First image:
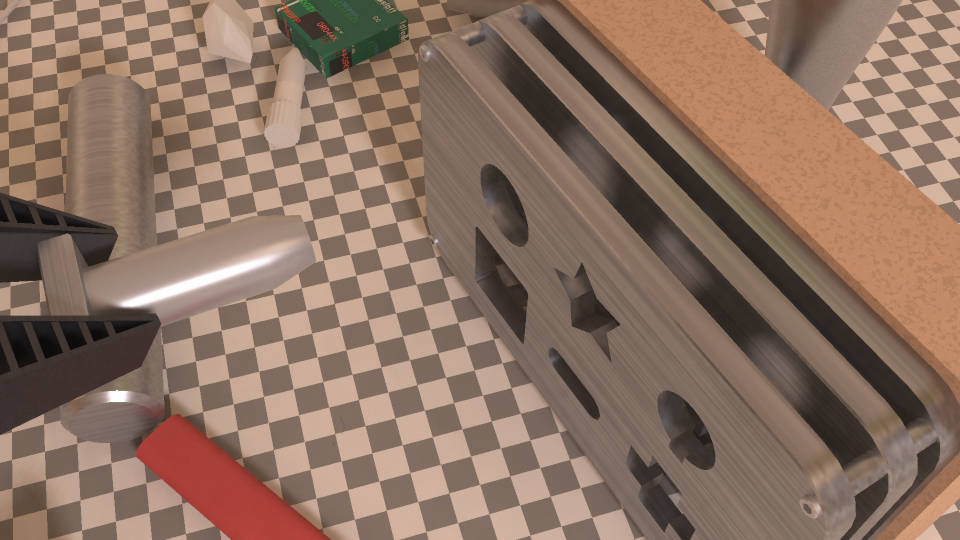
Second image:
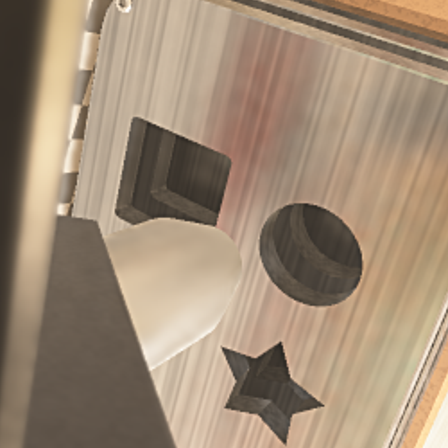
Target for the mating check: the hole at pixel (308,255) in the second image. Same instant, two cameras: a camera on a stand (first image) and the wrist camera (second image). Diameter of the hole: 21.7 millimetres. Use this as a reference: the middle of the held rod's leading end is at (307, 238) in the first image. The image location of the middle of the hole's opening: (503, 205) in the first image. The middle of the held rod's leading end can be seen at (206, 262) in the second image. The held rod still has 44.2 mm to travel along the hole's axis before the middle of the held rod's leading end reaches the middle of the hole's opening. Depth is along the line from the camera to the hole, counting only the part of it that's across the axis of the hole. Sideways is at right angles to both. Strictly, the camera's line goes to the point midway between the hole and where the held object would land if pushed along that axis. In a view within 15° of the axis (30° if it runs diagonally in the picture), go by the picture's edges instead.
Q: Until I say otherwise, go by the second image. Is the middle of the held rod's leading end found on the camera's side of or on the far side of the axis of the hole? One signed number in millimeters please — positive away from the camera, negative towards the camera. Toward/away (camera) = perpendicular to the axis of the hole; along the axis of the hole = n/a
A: -13.3
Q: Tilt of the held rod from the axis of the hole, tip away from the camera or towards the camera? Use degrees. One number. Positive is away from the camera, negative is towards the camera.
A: +7
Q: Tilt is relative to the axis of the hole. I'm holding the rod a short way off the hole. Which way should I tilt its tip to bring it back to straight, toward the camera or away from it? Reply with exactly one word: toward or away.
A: toward
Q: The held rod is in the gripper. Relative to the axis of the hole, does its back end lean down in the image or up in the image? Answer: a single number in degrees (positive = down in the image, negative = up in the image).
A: -4
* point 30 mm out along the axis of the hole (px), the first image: (393, 257)
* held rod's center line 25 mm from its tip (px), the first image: (202, 272)
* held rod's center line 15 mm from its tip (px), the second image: (154, 288)
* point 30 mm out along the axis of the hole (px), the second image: (236, 317)
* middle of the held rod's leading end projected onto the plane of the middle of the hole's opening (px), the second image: (324, 180)
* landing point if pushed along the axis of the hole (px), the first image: (468, 166)
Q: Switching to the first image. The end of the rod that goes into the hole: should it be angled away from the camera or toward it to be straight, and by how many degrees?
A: Away from the camera, 5°
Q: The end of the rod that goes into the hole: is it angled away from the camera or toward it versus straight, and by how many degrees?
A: Toward the camera, 5°
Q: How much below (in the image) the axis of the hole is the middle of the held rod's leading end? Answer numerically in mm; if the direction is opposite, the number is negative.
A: -12.2
